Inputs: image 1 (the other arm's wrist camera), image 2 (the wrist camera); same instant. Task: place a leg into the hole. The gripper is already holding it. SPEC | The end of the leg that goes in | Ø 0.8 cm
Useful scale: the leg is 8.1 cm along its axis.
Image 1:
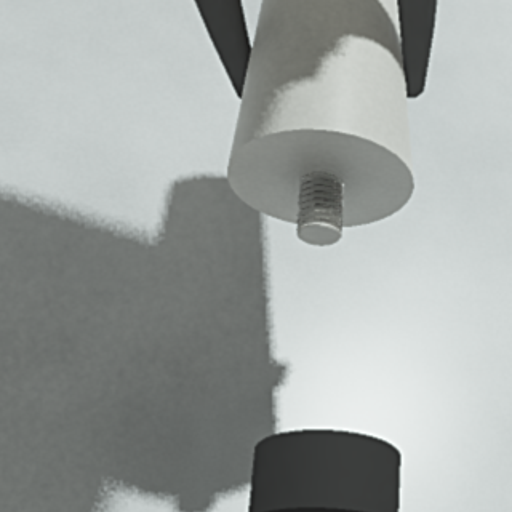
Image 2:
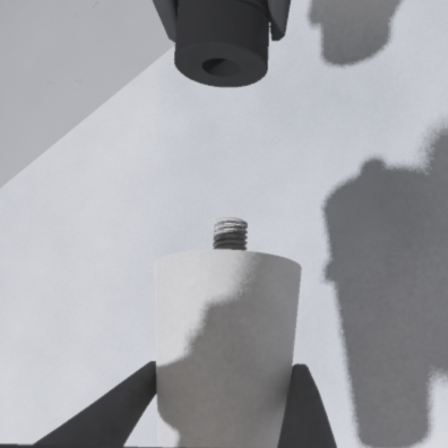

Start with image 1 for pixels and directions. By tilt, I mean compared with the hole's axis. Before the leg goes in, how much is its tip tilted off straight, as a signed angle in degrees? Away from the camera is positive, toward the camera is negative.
+2°

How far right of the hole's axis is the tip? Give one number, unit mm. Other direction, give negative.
-4.3

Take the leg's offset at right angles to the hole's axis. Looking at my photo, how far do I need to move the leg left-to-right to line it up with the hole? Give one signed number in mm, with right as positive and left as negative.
+4.3 mm

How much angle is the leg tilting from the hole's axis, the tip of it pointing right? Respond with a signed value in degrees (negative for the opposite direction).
1

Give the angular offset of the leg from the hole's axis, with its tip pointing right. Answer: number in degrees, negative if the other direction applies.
1
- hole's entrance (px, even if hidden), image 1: (328,451)
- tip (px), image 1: (319,236)
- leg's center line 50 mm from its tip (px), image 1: (331,7)
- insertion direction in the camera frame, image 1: [0.00, 0.91, -0.42]
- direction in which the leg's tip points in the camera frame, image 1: [0.02, 0.92, -0.38]
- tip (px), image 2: (230,222)
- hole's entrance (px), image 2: (221,67)
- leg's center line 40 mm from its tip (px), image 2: (223,402)
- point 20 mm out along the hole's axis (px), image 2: (216,145)
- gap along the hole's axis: 38.8 mm
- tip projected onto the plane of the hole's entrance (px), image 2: (238,67)
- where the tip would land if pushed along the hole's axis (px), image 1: (300,451)
